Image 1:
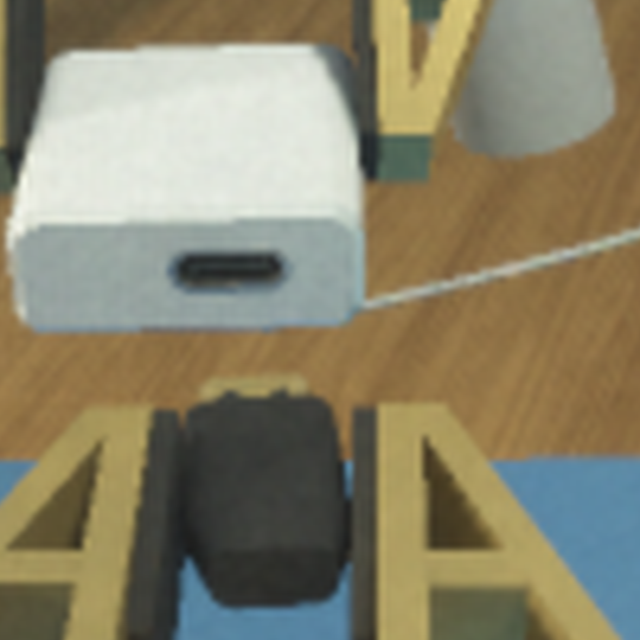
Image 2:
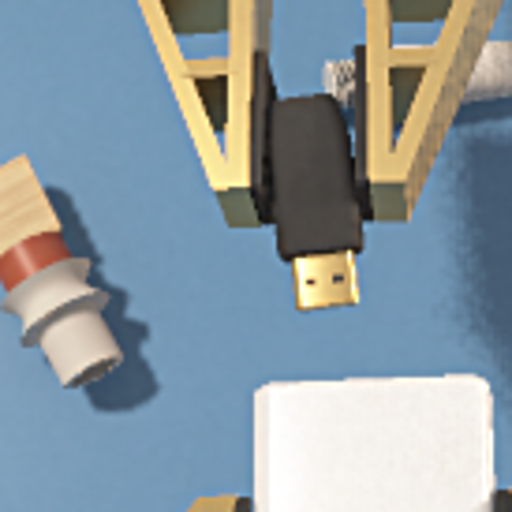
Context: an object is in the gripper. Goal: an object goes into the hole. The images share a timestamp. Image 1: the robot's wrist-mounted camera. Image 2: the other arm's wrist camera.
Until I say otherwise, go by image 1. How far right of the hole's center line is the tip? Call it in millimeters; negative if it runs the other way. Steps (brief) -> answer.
Tip at (254, 389), hole at (229, 270)
Gap along the axis ≈ 12.4 mm
Pushed straight in, it lands at (257, 302)
Its miss has a component of 29.6 px right
Scale that way ≈ 12.34 px/mm
Offset = 29.6 / 12.34 = 2.4 mm
Answer: 2.4
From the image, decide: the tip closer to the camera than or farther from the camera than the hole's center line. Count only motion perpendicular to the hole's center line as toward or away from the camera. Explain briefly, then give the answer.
Image 1: tip at (254, 389), hole at (229, 270)
Image 2: tip at (327, 307), hole at (344, 391)
Let g be the gap along the axis, d the offset away from image 1's camera, and s the offset to the right in image 1
s ≈ 2.4 mm
In image 1 it looks 8.9 mm out along the axis: 0.52 g + 0.85 d - 0.01 s = 8.9
In image 2 it looks 11.0 mm out along the axis: 0.96 g - 0.28 d - 0.05 s = 11.0
Solving: g = 12.4 mm, d = 2.9 mm
Answer: Farther
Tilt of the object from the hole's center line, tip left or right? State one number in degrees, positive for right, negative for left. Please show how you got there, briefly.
Tip at (254, 389)
20 mm back along its center line: (267, 514)
If it were straight, that would be at (247, 556)
The difference has a component of 17.4 px right
At about 14.68 px/mm, that's 17.4 / 14.68 = 1.2 mm
Its tail end leans asin(1.2 / 20) = 3° that way, so its tip points left
Answer: -3
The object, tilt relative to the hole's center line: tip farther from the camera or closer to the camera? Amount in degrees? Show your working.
If it were straight, the object would be seen about 35° from end-on
It's seen about 25° from end-on
Its tail end leans 35 - 25 = 10° closer to the camera, so its tip points farther from the camera
Answer: Farther, 10°
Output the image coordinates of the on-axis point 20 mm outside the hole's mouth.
(220, 415)
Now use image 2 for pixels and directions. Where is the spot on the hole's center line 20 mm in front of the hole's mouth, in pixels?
(340, 243)
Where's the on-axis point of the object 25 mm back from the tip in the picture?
(306, 126)
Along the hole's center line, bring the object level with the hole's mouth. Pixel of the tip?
(329, 399)
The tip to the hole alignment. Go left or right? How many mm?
Right, 1.9 mm
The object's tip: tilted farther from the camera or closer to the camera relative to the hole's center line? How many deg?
Farther, 10°
